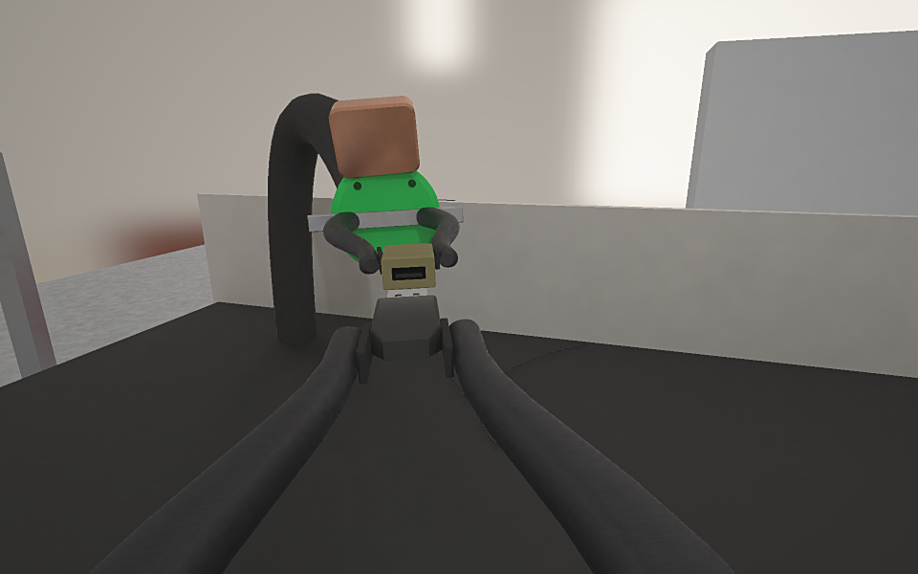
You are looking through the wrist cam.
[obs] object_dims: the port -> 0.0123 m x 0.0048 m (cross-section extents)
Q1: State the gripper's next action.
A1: It's lined up and straight, so slide it straight in.
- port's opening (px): [408, 273]
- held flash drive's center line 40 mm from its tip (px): [406, 350]
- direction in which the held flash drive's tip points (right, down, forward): [-0.09, -0.29, 0.95]
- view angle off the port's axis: 15 degrees
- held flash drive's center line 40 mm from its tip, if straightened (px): [406, 349]
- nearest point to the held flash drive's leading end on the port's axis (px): [407, 296]
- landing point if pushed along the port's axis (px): [408, 273]
